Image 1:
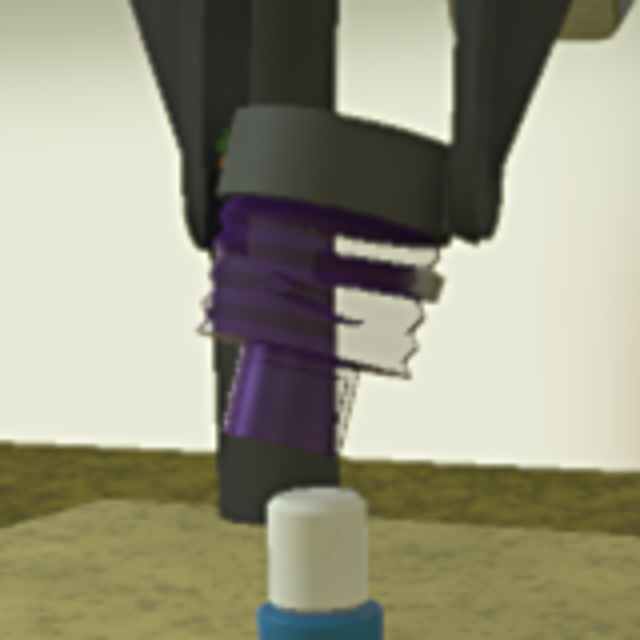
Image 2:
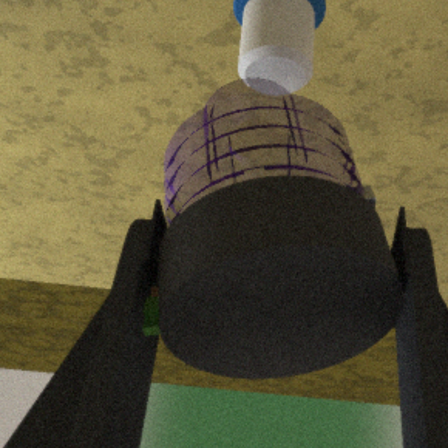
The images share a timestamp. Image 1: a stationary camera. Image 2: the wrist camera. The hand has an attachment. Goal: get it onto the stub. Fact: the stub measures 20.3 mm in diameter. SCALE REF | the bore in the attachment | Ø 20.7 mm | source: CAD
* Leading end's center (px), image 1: (280, 446)
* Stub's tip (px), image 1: (316, 495)
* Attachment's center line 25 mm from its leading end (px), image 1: (309, 325)
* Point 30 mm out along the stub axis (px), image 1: (312, 349)
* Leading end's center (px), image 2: (249, 115)
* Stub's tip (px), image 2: (274, 76)
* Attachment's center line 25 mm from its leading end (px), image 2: (260, 183)
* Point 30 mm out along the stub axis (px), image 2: (268, 172)
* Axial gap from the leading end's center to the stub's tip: 10.7 mm
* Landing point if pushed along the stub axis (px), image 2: (252, 83)
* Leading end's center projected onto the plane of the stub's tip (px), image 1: (282, 497)

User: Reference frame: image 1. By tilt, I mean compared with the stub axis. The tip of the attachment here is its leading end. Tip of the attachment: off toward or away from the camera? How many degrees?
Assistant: Toward, 9°

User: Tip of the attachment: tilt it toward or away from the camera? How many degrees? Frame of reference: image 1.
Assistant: Away, 9°

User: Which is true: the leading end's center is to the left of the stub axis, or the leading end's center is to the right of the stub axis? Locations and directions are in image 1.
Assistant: Left

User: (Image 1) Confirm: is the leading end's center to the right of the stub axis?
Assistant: No

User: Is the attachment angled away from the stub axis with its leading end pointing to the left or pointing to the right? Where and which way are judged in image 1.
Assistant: Left
